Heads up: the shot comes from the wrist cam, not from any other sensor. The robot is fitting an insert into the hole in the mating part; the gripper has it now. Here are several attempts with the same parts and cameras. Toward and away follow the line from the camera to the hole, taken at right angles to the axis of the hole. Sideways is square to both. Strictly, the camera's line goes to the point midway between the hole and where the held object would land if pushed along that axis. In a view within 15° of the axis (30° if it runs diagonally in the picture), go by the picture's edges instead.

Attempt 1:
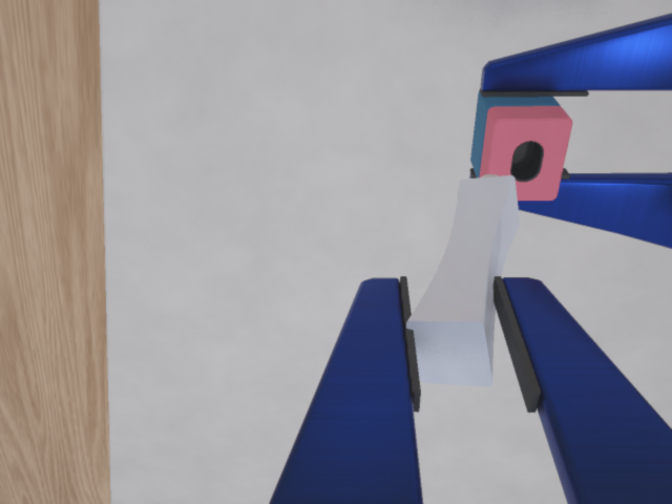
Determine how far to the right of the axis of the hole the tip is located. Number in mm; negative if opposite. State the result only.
-9.6
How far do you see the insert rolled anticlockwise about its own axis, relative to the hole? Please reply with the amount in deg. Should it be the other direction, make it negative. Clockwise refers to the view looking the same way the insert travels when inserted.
14
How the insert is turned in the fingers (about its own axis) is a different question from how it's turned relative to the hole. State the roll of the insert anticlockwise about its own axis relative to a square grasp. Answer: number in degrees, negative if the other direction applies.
13
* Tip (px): (493, 189)
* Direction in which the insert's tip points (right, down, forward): [0.33, -0.54, 0.78]

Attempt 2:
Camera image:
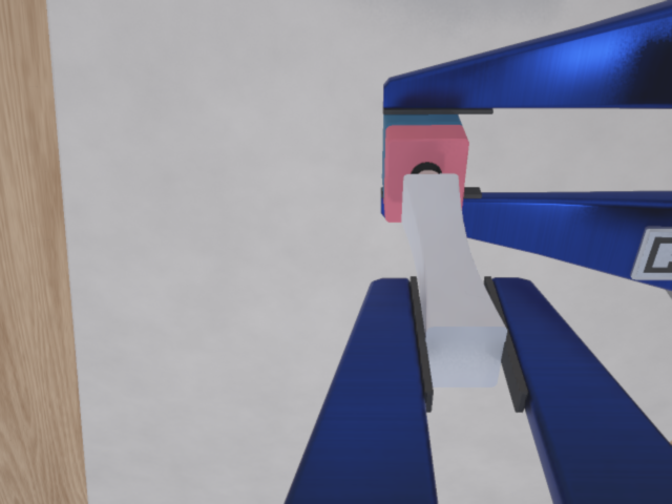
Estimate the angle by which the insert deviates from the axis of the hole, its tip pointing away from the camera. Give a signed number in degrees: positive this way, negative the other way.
0
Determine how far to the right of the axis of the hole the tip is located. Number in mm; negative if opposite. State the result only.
0.0
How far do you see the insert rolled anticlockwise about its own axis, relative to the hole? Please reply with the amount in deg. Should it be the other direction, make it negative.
0
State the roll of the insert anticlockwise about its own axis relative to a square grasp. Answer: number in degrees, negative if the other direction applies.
0
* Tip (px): (426, 184)
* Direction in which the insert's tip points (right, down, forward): [0.03, -0.57, 0.82]
